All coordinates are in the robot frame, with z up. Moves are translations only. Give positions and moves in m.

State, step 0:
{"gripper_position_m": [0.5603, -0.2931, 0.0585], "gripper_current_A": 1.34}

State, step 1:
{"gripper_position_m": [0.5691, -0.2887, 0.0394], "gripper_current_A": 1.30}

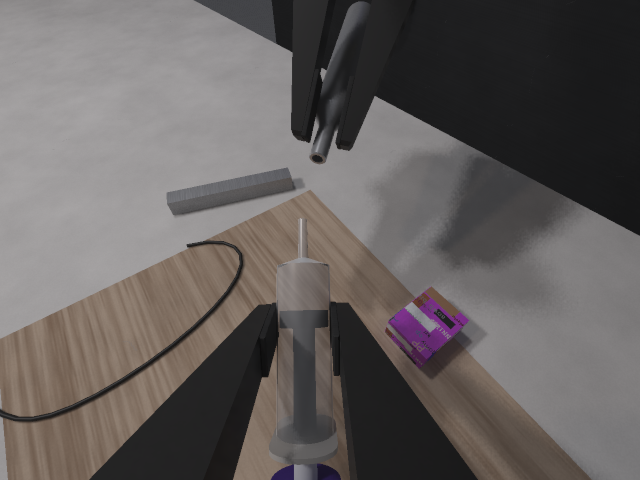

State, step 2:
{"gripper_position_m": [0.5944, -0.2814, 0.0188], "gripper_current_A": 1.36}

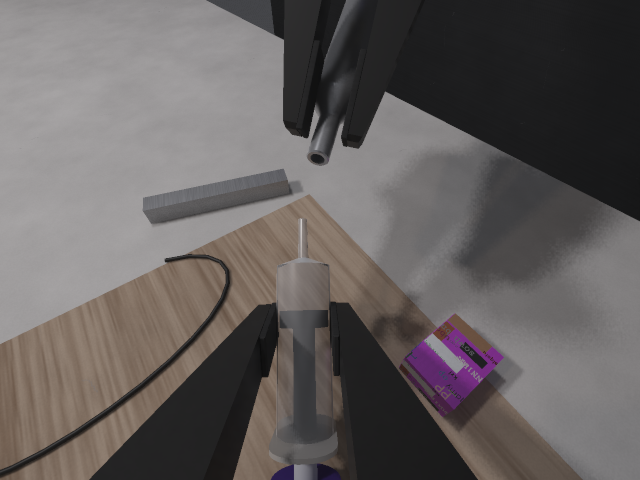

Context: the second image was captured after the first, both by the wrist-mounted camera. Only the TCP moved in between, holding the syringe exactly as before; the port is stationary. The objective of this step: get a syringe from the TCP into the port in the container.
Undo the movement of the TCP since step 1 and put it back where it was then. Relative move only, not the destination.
[-0.0253, -0.0073, 0.0206]

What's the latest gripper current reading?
1.36 A
